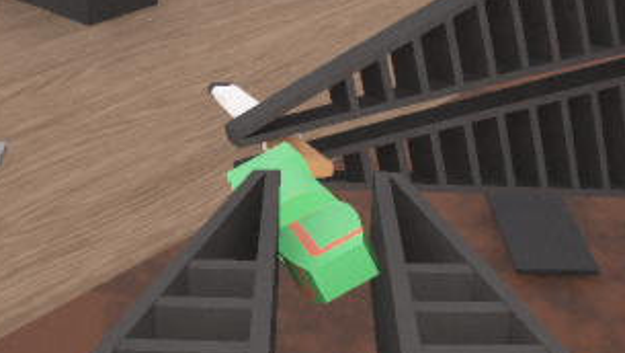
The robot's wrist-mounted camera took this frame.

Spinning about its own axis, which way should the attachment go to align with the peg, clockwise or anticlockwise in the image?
It should go clockwise.

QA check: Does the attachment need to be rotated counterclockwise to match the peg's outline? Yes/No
No

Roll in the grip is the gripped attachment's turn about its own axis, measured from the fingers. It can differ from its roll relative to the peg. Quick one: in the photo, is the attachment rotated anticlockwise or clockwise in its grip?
It's rotated anticlockwise in its grip.

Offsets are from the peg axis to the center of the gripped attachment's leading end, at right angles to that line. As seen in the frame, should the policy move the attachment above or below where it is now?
Above

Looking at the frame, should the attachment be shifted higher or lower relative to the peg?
Higher

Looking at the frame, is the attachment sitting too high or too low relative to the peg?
Too low

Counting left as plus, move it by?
-7.2 mm

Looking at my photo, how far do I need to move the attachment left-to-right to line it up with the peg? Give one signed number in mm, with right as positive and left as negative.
+7.2 mm
